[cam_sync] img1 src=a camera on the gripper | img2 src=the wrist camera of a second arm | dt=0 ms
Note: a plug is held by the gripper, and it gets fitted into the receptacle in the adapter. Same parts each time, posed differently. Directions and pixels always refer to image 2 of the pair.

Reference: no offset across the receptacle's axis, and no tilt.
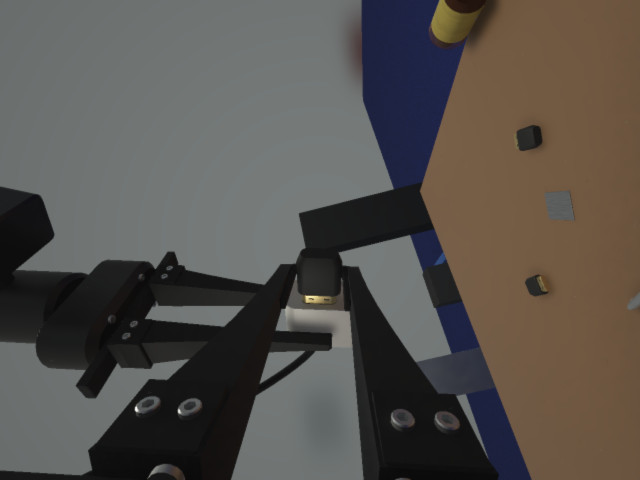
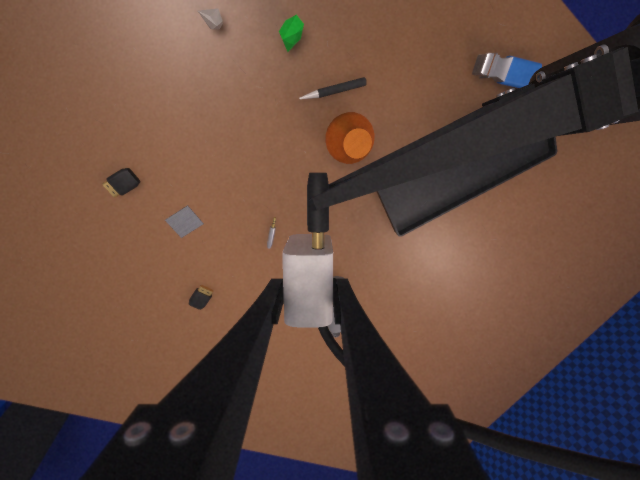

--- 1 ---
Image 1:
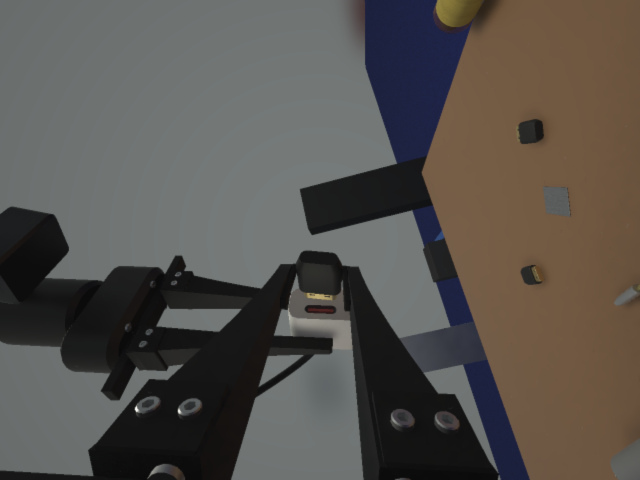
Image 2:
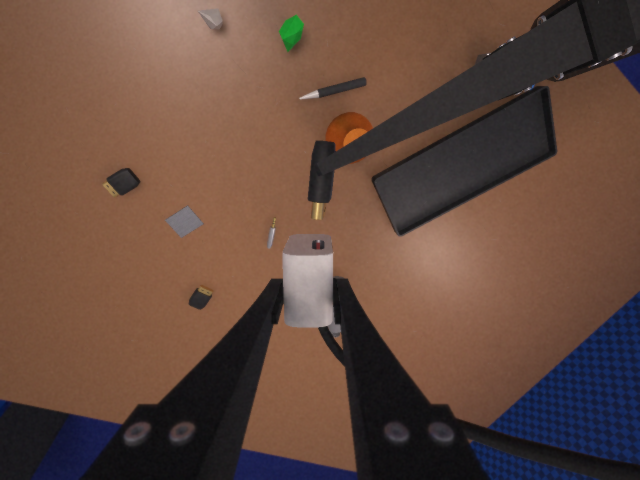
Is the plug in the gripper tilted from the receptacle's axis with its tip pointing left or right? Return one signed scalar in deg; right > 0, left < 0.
-6.0
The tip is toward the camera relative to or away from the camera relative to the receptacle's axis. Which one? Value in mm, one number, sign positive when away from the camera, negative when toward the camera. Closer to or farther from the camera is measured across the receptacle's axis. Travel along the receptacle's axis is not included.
0
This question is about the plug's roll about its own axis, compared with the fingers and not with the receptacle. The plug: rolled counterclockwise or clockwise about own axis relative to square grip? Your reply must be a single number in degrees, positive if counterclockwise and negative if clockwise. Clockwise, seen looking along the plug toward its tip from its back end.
-5.3
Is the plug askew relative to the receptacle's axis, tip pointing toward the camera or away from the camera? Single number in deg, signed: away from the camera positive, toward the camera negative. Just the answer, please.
1.4
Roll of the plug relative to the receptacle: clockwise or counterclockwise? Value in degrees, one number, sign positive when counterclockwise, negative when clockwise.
-5.4
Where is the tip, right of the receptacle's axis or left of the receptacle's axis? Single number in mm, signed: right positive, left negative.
0
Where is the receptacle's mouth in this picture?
(318, 244)
